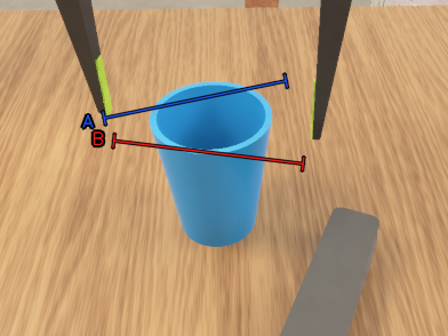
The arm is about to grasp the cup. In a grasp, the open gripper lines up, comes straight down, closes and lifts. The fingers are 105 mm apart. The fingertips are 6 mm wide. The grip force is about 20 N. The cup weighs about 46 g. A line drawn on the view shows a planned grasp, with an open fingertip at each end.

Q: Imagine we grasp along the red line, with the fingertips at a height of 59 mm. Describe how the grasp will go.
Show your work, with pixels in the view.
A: Open fingertips: (113, 140) and (303, 163)
Way in: clear.
The fingers overlap it by 20 mm from their tips.
Width at the pads: 61 mm
Once gripped, the pads press on it about 10° from head-on.
Weight: about 46 g
Center of mass: (215, 172), 8 mm horizontally from the middle of where it's gripped
The pads can hold that.
Answer: It's held firmly, and lifts cleanly.
